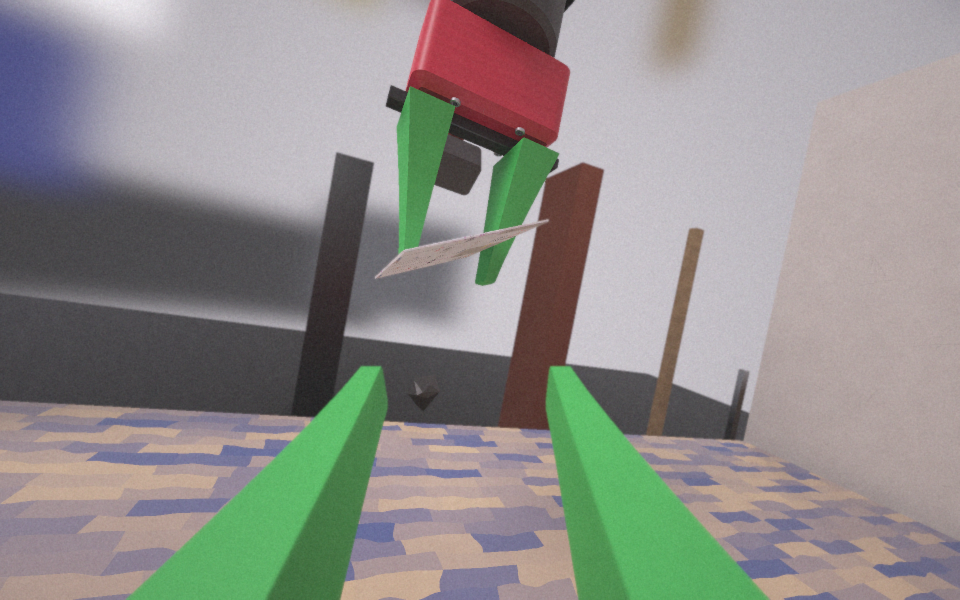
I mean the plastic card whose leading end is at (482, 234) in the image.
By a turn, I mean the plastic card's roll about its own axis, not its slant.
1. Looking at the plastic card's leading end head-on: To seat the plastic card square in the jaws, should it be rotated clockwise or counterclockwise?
clockwise
